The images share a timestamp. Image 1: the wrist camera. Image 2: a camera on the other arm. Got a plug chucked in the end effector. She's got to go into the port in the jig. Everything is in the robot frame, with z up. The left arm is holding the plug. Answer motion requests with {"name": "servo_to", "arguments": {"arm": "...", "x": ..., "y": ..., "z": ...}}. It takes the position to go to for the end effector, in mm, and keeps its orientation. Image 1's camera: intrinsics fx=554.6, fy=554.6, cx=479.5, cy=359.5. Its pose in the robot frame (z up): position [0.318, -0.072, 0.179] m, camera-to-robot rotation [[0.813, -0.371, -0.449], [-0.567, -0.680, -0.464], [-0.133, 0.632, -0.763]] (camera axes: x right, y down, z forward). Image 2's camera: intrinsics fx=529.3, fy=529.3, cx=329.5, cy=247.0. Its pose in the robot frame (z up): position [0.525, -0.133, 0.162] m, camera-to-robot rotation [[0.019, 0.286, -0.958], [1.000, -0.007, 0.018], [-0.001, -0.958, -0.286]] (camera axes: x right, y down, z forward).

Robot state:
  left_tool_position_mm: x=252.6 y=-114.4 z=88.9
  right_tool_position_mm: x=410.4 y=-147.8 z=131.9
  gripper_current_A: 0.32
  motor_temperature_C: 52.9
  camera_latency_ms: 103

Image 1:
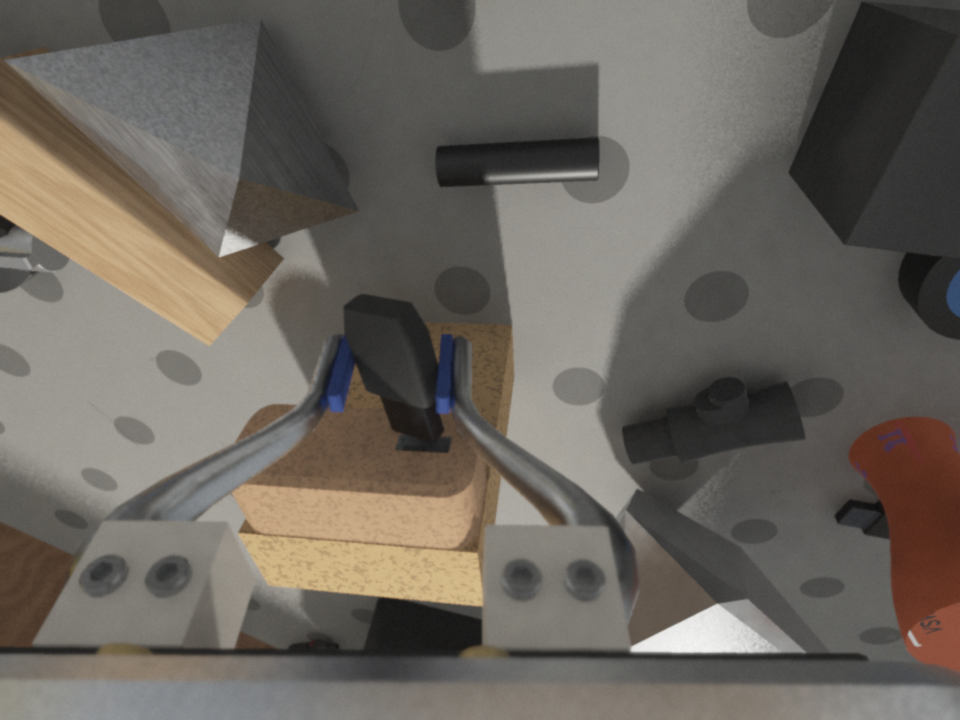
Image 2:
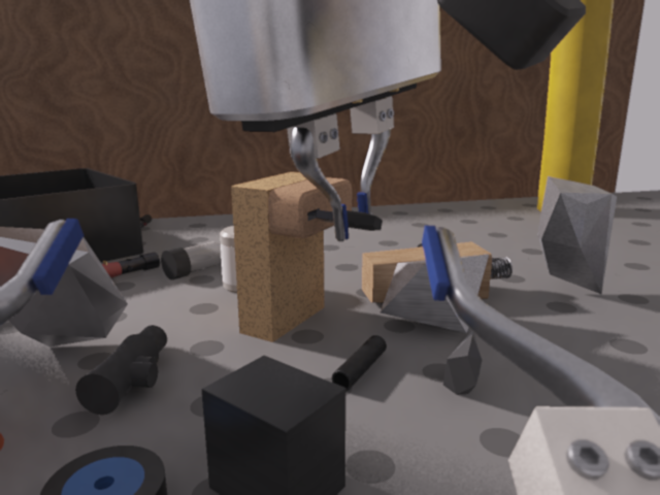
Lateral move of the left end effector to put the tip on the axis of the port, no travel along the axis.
{"name": "servo_to", "arguments": {"arm": "left", "x": 253.3, "y": -114.8, "z": 89.3}}
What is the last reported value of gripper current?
0.32 A
